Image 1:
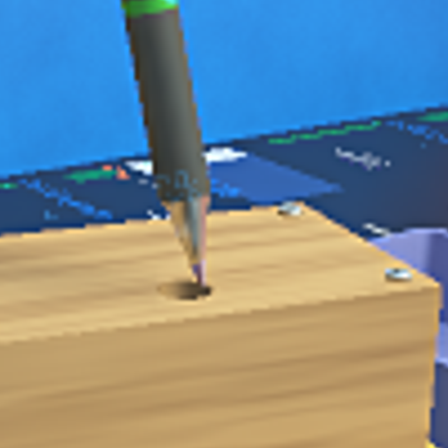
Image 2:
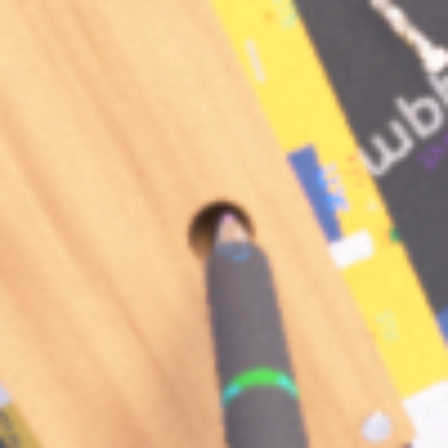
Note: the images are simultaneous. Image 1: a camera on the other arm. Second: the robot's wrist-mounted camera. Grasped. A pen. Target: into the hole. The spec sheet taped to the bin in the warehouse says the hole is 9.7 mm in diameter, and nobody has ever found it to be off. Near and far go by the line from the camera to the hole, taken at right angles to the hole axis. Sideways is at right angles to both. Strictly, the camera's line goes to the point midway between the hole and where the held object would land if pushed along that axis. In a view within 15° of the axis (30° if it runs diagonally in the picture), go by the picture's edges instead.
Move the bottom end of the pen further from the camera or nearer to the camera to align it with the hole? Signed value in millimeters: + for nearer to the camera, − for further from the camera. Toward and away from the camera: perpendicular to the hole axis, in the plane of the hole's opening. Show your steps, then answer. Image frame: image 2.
Image 2: leading end at [228, 217], hole at [220, 234]
Image 1: leading end at [201, 283], hole at [184, 289]
Let g be the gap along the axis, d the offset away from image 2's camera, and s the offset to the right in image 2
s ≈ 2.0 mm
In image 2 it looks -1.6 mm out along the axis: 0.29 g + 0.96 d - 0.02 s = -1.6
In image 1 it looks 1.2 mm out along the axis: 0.94 g - 0.14 d - 0.3 s = 1.2
Solving: g = 1.6 mm, d = -2.1 mm
Answer: -2.1

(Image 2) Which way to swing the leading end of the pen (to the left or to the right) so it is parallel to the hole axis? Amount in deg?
left, 9 degrees

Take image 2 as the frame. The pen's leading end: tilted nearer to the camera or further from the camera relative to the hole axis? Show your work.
Leading end at [228, 217]
50 mm back along its center line: [263, 424]
If it were straight, that would be at [294, 335]
The difference has a component of 67.0 px further from the camera
At about 8.48 px/mm, that's 67.0 / 8.48 = 7.9 mm
Its back end leans asin(7.9 / 50) = 9° that way, so its leading end points nearer to the camera
Answer: nearer
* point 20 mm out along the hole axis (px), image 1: [187, 175]
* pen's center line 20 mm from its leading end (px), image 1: [179, 167]
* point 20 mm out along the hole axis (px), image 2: [242, 274]
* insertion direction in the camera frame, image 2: [-0.10, -0.46, 0.88]
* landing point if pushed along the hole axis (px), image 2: [226, 214]
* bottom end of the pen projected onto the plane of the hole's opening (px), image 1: [200, 292]
